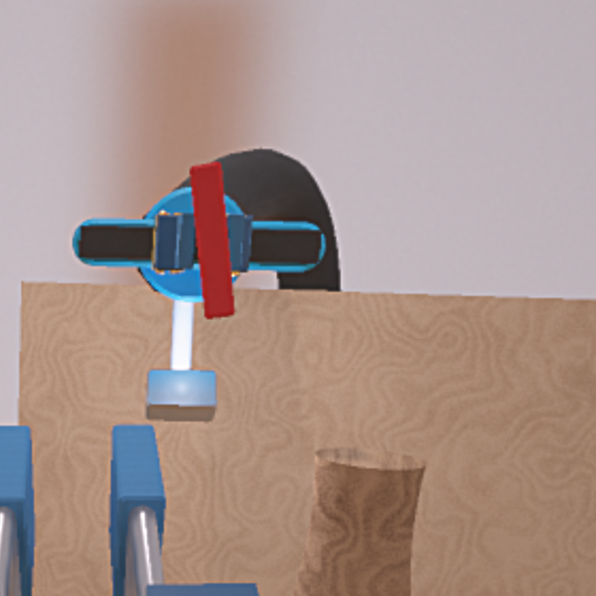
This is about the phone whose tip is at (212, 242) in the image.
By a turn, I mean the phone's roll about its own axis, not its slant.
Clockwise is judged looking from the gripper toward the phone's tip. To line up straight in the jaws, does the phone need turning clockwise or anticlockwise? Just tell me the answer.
Anticlockwise

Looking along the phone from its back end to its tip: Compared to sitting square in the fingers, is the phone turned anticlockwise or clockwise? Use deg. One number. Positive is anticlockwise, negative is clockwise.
-10

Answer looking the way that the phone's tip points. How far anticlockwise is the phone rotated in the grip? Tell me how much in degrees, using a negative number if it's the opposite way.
-10

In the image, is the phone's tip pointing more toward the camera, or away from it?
Toward
